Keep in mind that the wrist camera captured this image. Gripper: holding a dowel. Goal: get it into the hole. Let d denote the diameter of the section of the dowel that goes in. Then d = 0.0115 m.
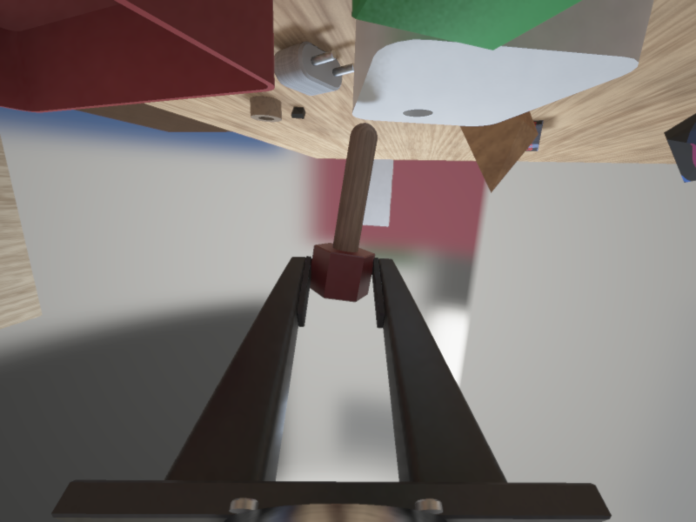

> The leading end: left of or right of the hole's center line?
Left
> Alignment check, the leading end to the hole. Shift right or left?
Right
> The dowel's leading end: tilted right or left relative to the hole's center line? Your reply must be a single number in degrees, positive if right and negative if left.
7
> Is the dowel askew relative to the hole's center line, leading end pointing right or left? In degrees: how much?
7 degrees right
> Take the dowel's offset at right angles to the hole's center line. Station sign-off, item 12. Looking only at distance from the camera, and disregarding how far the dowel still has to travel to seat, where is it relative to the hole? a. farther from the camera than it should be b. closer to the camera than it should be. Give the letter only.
b
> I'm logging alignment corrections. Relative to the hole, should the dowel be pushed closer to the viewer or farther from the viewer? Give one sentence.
It should be pushed farther from the viewer.
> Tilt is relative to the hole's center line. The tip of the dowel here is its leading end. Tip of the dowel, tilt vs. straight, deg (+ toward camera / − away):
-3°
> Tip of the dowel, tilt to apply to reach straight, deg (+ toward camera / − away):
3°
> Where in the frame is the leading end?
(366, 123)
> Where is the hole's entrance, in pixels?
(417, 113)
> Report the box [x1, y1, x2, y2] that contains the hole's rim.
[402, 109, 433, 116]
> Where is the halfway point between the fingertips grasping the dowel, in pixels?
(342, 263)
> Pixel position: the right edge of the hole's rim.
(432, 113)
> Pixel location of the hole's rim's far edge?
(416, 116)
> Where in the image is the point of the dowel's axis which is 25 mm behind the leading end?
(355, 186)
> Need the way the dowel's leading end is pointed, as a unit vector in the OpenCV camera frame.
[0.16, -0.96, -0.21]
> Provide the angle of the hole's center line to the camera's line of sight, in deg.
77
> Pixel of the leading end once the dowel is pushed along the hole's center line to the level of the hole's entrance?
(366, 106)
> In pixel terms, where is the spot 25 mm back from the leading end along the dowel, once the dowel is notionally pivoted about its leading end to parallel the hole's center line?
(362, 186)
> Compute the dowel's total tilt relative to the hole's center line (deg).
7
